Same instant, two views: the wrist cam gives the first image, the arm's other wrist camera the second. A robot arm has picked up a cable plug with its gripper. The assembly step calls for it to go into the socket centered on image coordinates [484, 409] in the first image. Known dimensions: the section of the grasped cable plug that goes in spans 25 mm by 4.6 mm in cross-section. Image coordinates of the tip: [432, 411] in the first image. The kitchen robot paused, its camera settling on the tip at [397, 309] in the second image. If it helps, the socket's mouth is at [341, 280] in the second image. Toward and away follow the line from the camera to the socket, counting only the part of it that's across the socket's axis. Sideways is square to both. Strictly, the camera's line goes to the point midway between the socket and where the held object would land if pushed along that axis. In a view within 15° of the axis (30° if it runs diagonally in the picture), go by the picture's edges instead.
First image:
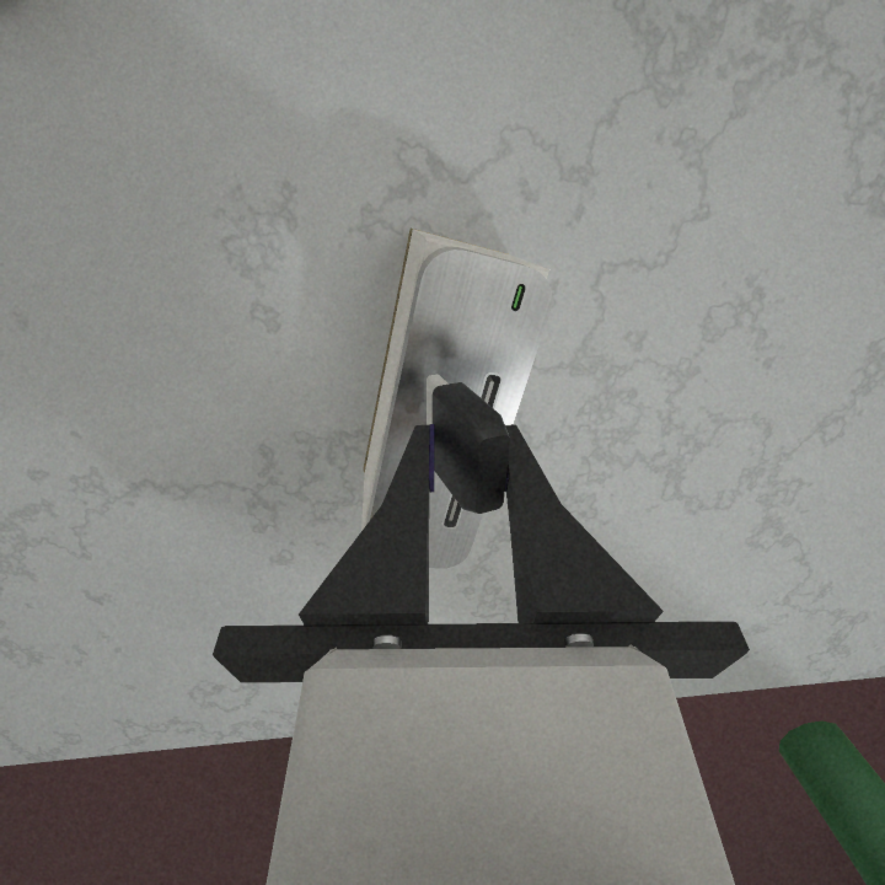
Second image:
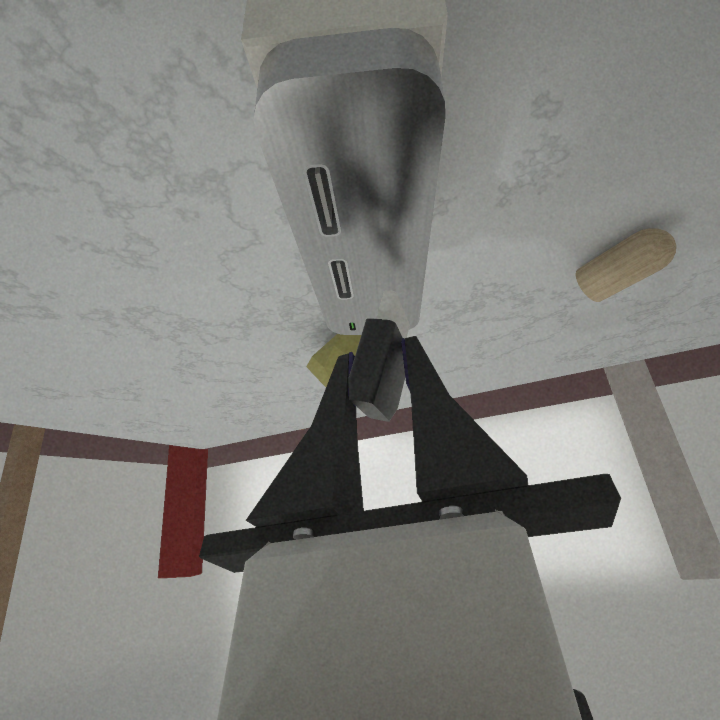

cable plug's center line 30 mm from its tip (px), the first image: [475, 458]
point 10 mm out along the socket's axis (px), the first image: [490, 420]
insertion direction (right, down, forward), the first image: [-0.12, -0.45, 0.89]
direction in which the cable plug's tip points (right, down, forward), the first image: [-0.40, -0.47, 0.79]
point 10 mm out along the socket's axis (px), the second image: [341, 303]
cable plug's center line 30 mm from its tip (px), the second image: [377, 385]
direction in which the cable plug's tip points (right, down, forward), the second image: [0.26, -0.91, 0.32]
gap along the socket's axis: 13.2 mm
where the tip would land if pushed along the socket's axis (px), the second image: [395, 278]
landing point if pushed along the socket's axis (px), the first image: [428, 396]
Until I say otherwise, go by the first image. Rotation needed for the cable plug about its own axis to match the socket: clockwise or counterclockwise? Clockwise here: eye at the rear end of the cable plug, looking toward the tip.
clockwise
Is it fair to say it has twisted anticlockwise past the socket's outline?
Yes
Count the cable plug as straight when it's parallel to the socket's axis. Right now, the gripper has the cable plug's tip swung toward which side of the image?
Left
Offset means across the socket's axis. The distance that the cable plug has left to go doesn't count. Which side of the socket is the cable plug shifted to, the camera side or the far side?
The camera side, 12.3 mm.
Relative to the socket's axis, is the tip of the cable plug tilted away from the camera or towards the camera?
towards
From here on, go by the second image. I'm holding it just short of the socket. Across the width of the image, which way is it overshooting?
To the right.
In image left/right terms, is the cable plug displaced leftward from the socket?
No
